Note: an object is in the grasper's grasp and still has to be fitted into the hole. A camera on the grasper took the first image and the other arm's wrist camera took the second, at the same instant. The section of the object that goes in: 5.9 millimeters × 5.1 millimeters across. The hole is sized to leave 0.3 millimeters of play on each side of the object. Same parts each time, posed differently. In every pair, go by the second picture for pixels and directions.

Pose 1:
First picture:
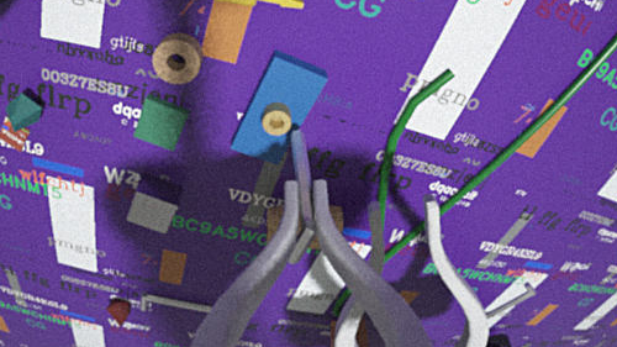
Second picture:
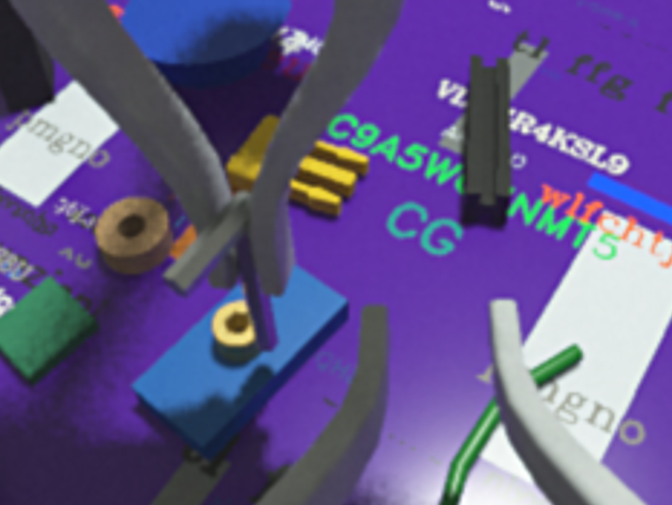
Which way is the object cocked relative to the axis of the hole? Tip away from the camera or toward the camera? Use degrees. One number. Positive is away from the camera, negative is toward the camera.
6
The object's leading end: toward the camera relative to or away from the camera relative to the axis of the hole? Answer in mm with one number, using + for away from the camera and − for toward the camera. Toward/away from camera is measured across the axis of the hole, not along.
-8.4
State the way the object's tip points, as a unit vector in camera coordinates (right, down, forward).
[-0.06, 0.49, 0.87]
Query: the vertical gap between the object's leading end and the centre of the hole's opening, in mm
1.6 mm

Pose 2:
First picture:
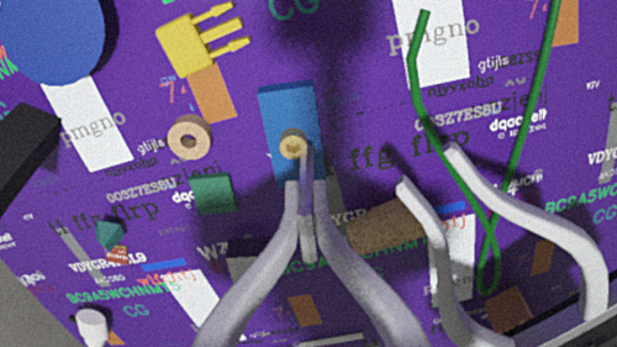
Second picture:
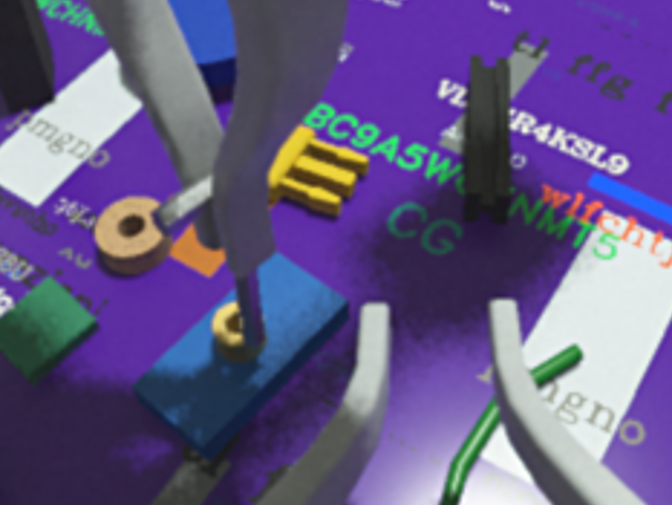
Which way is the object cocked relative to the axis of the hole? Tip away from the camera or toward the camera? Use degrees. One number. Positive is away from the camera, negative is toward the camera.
-4
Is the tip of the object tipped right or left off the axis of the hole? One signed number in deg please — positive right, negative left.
-4
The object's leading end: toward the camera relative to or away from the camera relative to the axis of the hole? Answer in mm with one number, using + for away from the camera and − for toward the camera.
-5.7
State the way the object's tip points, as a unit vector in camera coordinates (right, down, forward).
[-0.07, 0.63, 0.77]
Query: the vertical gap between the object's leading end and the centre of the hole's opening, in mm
0.4 mm

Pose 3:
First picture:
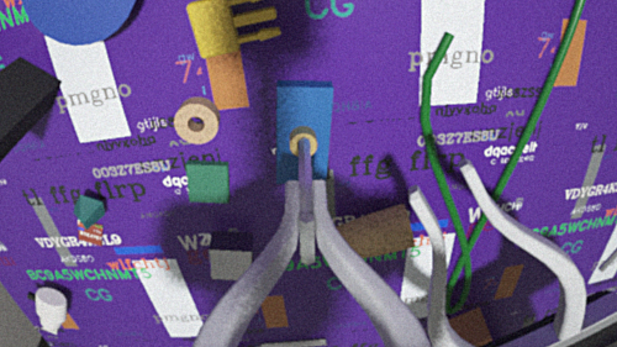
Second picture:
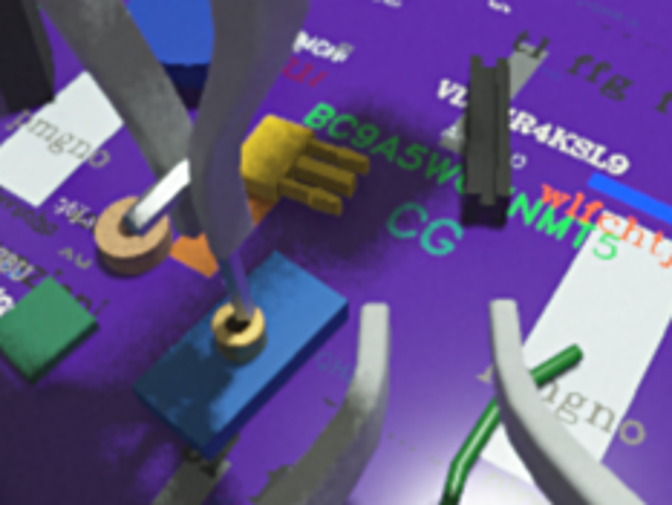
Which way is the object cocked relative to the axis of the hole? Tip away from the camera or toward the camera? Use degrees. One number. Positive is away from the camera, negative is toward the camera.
0
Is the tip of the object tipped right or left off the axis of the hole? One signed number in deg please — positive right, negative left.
3
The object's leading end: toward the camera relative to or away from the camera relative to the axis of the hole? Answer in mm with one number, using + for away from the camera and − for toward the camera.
1.5
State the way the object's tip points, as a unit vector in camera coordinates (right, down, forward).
[0.01, 0.56, 0.83]
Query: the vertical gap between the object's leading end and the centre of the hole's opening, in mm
1.4 mm
